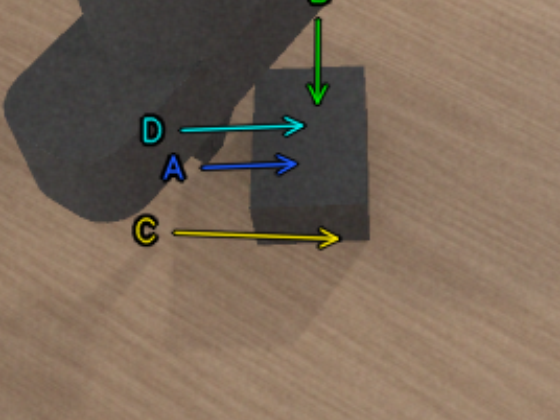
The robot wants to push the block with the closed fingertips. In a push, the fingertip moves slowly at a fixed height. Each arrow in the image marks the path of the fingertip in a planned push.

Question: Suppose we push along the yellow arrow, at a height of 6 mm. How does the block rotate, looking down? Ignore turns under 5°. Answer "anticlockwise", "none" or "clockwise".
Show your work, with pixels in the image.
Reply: The push goes from (174, 232) to (337, 238).
In the image, it goes mostly right.
The center of mass is at (311, 153). Projected to the push's height, it's at (313, 164).
The push's line passes below the center of mass.
Pushing right, below the center of mass, turns it counterclockwise.
Answer: anticlockwise
